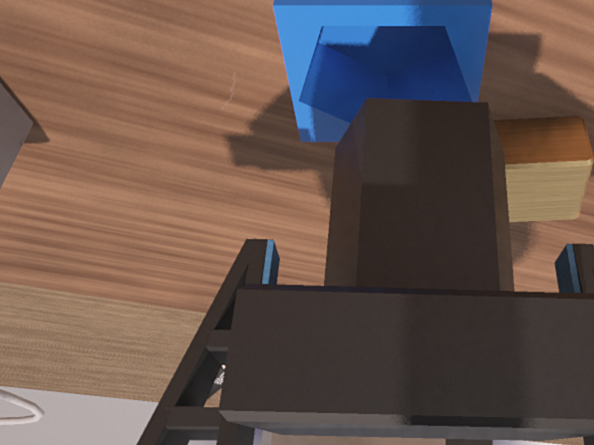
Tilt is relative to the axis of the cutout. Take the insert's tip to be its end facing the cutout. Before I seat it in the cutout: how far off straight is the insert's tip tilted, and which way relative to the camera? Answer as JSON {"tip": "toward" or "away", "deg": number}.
{"tip": "toward", "deg": 10}
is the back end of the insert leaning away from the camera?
yes
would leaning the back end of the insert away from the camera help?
no
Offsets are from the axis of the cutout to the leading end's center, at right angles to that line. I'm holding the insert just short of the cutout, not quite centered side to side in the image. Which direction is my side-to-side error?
Rightward.
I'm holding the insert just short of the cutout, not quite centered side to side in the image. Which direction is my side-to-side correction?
Leftward.
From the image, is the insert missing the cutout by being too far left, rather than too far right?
No
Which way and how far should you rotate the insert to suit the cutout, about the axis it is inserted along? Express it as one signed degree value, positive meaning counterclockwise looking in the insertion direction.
+2°
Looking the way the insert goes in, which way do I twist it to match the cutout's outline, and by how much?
Counterclockwise, 2°
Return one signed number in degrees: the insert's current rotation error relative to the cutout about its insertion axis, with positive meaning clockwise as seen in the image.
2
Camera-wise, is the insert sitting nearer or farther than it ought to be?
farther
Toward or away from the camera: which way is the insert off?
Away from the camera
